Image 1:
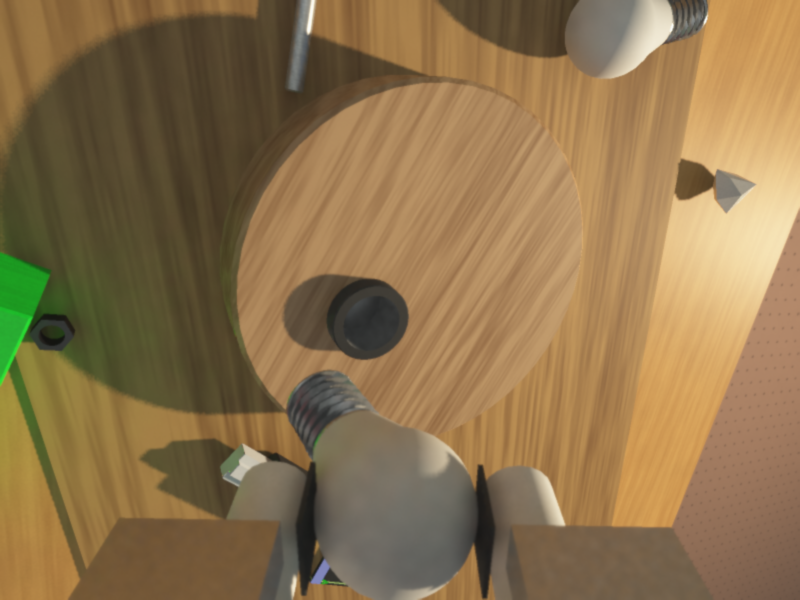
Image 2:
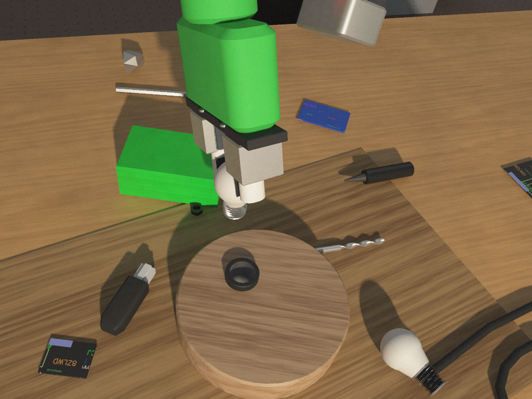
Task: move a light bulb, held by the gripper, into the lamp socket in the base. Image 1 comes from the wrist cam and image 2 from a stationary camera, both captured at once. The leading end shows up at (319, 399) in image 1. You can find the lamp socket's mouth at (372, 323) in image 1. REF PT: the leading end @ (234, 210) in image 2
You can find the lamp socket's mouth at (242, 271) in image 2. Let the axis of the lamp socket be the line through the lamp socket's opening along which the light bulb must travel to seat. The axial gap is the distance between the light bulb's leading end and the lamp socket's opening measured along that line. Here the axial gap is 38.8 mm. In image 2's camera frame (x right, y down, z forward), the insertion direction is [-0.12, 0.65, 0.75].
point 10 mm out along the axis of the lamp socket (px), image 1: (384, 337)
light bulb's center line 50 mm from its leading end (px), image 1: (439, 573)
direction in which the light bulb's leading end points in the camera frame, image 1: [-0.50, -0.43, 0.76]
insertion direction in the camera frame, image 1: [-0.40, -0.36, 0.84]
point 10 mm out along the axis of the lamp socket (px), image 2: (243, 264)
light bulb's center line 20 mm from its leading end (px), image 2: (235, 194)
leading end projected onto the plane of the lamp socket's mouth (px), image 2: (230, 241)
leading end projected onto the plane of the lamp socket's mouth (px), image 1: (282, 329)
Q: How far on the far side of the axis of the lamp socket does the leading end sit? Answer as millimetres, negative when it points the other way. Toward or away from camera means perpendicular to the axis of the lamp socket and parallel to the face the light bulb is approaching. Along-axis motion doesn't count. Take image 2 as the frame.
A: 25.2
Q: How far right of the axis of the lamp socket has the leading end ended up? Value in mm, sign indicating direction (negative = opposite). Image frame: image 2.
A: -11.7
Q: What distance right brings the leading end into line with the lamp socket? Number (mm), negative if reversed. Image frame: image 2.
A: 11.7
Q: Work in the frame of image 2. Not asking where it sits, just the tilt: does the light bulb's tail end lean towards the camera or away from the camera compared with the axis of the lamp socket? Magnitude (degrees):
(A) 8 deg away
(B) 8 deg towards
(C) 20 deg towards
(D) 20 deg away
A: B
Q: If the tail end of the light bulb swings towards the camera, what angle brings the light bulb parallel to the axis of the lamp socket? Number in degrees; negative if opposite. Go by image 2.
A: -8
